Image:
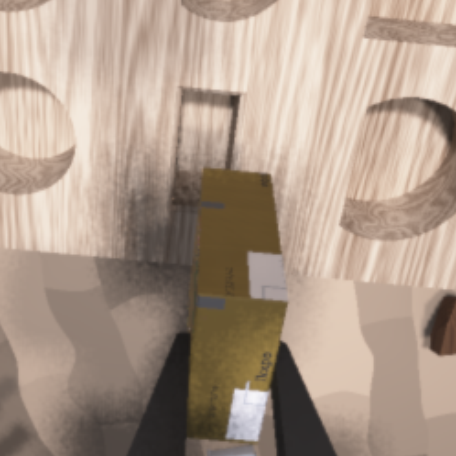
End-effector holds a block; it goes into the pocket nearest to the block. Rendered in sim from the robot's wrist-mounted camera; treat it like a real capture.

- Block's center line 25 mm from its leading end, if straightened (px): [228, 286]
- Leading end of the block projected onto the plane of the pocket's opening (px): [224, 156]
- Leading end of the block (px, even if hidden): [227, 236]
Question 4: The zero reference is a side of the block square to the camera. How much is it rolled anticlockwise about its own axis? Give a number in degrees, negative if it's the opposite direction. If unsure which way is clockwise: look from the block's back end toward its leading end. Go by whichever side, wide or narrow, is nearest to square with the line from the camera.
-7.8
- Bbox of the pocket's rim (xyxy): [171, 92, 240, 212]
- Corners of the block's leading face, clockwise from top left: [204, 168], [268, 174], [247, 296], [190, 291]
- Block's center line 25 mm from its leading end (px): [228, 288]
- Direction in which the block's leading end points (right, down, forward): [0.04, -0.54, 0.84]
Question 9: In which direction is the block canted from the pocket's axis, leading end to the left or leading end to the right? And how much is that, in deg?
0.3 degrees right
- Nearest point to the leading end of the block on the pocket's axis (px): [202, 235]
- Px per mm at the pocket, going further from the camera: 2.5
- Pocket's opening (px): [204, 155]
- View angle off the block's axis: 33.5 degrees
